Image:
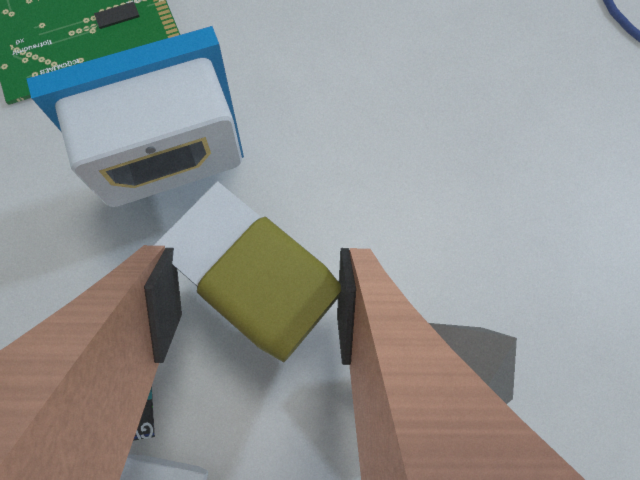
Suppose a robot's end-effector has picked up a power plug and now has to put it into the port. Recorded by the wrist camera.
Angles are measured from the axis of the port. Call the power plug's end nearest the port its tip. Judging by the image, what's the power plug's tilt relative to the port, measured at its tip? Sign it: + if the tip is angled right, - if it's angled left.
-28.9°
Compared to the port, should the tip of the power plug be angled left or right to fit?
Right.
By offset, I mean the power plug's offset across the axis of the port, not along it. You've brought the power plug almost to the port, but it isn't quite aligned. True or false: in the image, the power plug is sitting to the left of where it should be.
False
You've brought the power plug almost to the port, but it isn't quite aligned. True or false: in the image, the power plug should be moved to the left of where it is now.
True
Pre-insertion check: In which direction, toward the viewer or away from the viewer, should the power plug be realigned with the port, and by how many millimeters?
Toward the viewer, 7.7 mm
